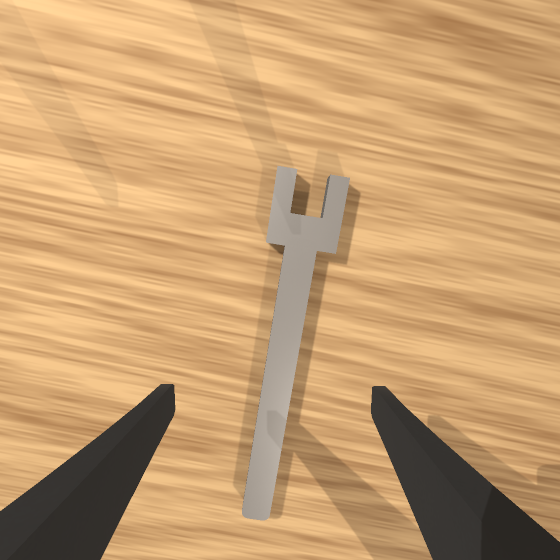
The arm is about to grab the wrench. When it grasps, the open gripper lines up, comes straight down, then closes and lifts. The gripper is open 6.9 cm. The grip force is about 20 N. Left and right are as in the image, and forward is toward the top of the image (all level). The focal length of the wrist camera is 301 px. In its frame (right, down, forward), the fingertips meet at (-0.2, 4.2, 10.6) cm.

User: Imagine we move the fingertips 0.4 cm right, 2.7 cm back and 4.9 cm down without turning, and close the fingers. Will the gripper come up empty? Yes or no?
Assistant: No
